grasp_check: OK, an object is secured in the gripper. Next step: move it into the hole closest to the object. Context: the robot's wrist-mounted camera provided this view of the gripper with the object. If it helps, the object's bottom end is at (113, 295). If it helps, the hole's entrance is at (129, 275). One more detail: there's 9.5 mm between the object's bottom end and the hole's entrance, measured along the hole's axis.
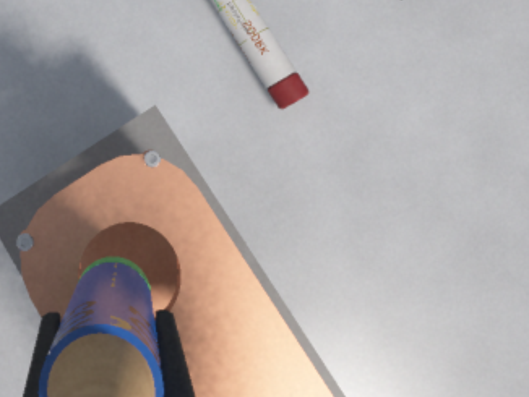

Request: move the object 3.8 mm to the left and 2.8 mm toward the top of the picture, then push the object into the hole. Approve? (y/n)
No. That move goes the wrong way. Swing the object's back end 2° toward the top of the picture, pivoting on its leading end. Move the object 3.8 mm to the right and 2.8 mm toward the top of the picture. Then slide it straight in.
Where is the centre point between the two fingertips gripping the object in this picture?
(107, 318)
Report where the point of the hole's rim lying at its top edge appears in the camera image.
(129, 222)
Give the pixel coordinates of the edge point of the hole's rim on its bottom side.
(130, 331)
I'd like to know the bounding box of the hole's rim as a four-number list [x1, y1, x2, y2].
[78, 222, 181, 330]
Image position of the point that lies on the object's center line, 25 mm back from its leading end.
(109, 322)
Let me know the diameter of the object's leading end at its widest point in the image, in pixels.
70
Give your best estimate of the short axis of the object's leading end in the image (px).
65
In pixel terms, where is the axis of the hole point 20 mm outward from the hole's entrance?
(131, 288)
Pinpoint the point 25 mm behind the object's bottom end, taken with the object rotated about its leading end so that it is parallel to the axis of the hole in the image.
(113, 317)
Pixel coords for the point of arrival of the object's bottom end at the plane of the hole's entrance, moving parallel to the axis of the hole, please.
(113, 288)
